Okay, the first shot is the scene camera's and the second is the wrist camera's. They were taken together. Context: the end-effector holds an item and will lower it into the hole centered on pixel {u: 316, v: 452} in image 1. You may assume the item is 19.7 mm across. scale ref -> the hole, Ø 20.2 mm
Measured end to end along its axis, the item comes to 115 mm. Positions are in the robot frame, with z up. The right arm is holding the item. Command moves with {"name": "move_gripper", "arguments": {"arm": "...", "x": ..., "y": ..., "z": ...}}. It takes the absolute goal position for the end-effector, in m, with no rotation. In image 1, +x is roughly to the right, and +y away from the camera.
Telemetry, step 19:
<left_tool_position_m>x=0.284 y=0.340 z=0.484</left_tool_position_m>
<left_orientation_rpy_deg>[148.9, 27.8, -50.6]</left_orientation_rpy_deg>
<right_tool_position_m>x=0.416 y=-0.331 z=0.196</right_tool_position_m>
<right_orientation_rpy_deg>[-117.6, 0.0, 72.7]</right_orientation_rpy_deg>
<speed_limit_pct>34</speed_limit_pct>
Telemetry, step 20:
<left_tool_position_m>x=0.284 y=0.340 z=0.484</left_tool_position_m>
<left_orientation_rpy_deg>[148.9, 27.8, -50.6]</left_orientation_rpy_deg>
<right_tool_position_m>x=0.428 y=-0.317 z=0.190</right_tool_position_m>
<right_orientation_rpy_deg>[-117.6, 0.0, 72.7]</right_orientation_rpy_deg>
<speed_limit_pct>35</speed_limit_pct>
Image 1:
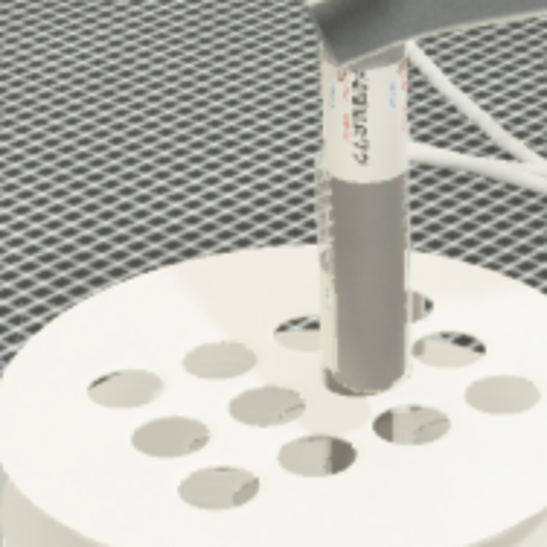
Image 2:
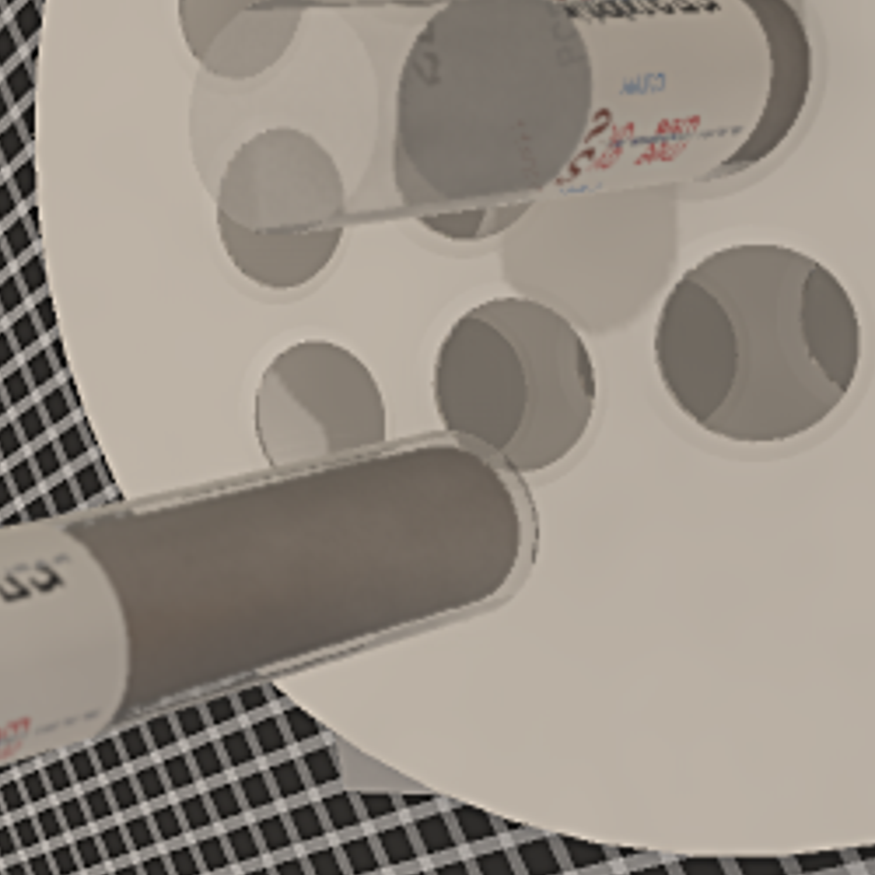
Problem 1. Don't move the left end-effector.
{"name": "move_gripper", "arguments": {"arm": "left", "x": 0.284, "y": 0.340, "z": 0.484}}
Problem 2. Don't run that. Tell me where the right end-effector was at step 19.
x=0.416 y=-0.331 z=0.196
